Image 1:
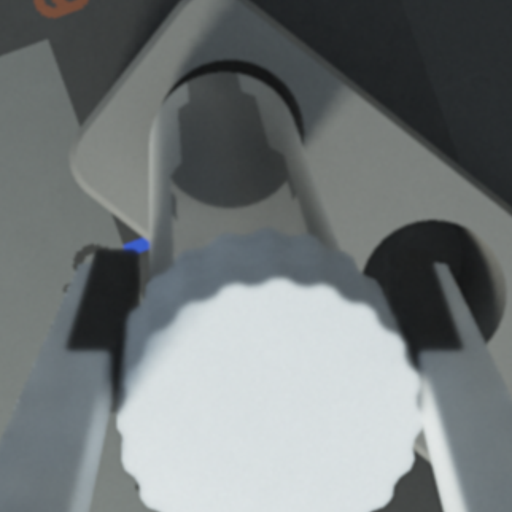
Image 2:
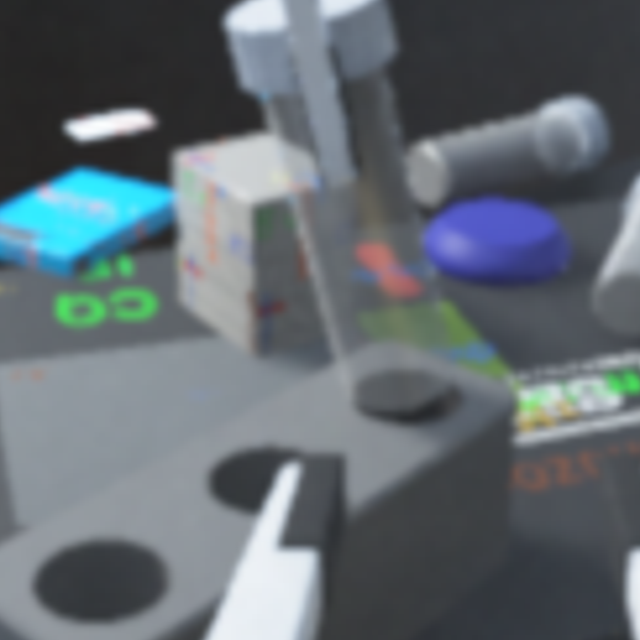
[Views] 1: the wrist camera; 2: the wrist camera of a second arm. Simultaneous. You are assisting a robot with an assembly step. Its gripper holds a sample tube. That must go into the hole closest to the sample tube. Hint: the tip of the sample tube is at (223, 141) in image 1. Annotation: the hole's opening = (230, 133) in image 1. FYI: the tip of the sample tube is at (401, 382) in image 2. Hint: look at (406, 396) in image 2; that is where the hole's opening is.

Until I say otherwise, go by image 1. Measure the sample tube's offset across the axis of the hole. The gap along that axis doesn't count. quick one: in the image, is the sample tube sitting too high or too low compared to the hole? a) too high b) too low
b

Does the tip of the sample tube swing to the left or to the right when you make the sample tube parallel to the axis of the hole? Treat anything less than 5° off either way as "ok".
ok

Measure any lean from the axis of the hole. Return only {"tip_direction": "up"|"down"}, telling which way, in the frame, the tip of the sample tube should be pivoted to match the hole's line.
{"tip_direction": "down"}

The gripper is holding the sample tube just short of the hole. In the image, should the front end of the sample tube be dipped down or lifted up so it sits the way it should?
down

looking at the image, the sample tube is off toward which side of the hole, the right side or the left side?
the left side

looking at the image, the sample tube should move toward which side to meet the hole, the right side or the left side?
the right side
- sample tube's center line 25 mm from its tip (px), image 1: (232, 192)
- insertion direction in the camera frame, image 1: [-0.03, 0.01, 1.00]
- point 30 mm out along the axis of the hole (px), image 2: (410, 278)
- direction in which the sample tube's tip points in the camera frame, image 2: [0.19, 0.88, 0.43]
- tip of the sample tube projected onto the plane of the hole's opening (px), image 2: (401, 393)
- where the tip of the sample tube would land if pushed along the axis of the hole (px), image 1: (223, 140)
